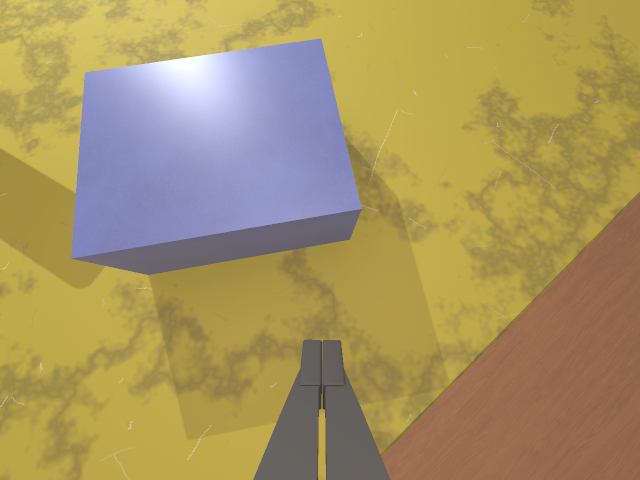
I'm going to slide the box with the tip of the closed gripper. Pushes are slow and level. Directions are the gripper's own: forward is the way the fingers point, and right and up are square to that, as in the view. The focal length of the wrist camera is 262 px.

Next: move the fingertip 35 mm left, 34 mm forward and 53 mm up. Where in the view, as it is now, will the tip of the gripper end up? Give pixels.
[251, 211]

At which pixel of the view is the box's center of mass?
[229, 163]

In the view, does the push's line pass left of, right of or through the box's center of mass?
Through it

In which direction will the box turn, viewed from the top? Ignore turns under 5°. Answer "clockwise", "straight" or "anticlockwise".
straight

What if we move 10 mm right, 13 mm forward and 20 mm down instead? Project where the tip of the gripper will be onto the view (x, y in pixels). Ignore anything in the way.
[342, 366]

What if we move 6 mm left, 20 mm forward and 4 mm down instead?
[309, 329]

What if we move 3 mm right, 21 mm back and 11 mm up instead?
[332, 367]

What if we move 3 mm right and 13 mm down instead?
[329, 374]

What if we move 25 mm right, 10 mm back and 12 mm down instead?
[384, 394]

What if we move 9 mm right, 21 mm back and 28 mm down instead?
[345, 451]
